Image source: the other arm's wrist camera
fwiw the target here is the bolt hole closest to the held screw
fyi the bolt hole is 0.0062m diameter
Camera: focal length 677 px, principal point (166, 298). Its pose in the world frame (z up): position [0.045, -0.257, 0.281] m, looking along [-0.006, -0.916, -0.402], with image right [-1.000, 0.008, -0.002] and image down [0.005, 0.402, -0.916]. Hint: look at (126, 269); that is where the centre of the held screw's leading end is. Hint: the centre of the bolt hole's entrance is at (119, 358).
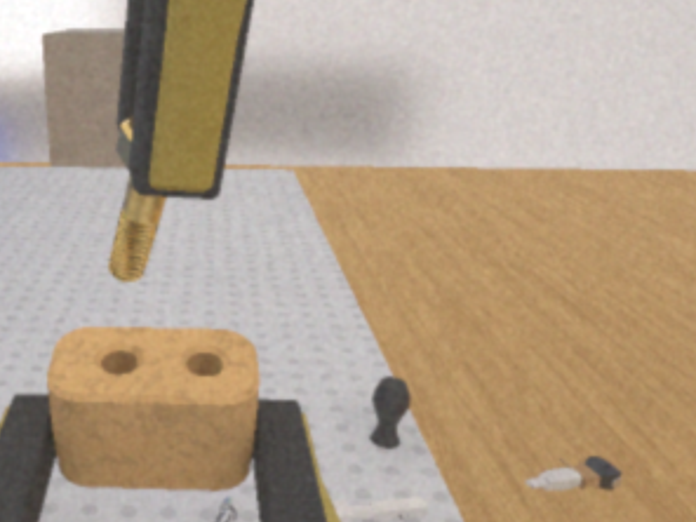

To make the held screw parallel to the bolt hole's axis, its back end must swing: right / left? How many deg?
left, 11.2°
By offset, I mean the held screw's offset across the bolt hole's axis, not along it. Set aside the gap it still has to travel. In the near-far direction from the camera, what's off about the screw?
It's too far from the camera.
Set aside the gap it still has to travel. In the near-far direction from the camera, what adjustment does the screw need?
Move it nearer the camera.
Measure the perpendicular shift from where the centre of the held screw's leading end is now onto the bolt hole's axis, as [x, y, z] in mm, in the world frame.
[1.5, 4.0, -0.8]
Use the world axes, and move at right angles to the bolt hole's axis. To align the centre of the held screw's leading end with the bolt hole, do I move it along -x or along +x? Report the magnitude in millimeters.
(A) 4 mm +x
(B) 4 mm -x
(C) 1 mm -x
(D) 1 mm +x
D
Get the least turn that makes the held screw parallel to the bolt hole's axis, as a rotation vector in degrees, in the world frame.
[16, 12, -3]
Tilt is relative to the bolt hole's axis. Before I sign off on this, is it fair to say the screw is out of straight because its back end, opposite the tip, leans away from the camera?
No
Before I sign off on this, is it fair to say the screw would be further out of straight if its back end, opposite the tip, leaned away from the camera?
No
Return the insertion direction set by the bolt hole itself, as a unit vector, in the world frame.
[0.00, -0.20, -0.98]
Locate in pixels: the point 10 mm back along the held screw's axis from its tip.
(137, 225)
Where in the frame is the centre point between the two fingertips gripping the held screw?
(162, 157)
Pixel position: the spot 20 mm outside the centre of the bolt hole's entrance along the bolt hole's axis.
(113, 255)
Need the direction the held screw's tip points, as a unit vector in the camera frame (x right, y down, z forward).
[-0.22, 0.61, 0.77]
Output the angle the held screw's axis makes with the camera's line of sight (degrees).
41.4°
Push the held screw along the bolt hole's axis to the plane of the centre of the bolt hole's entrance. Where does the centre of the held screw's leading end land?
(129, 342)
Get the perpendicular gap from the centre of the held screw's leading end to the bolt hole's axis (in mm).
4 mm
